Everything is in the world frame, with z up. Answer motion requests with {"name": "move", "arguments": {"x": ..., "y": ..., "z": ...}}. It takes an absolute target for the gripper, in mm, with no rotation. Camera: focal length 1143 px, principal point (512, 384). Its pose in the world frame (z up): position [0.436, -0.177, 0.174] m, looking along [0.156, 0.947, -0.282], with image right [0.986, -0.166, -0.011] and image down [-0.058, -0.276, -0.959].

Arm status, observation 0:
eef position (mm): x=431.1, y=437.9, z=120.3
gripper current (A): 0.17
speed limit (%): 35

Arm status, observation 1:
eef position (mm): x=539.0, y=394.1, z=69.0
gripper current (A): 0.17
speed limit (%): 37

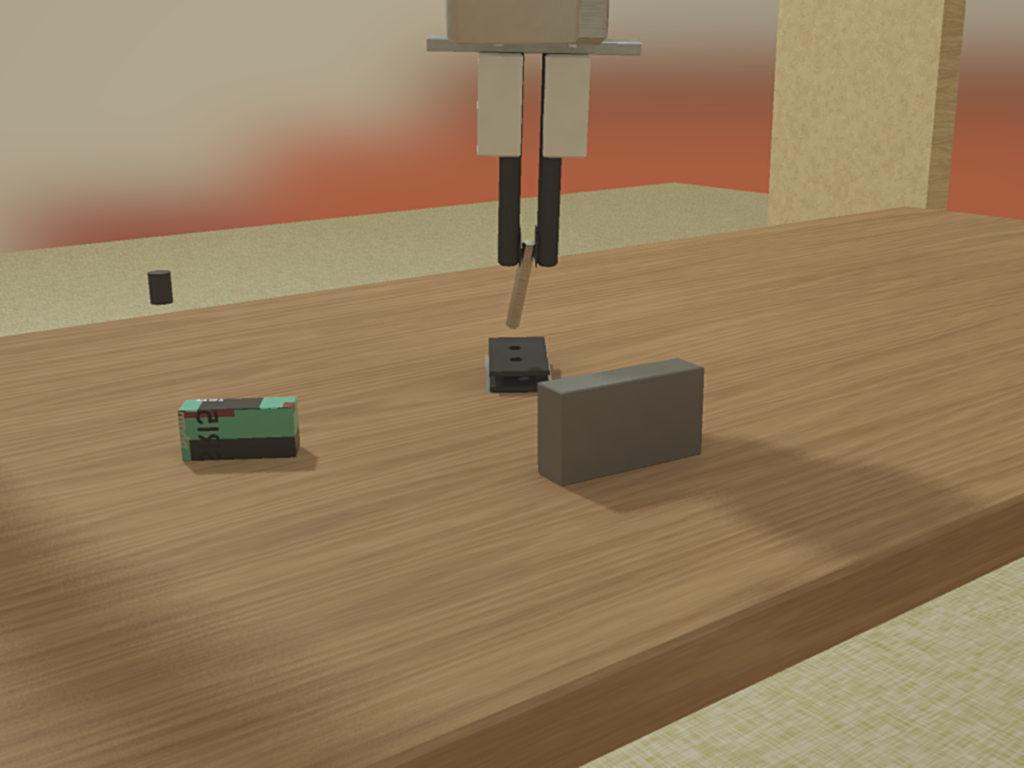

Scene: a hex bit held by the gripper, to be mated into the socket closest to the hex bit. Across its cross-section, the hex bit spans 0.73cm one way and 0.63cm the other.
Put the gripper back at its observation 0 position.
{"name": "move", "arguments": {"x": 431.1, "y": 437.9, "z": 120.3}}
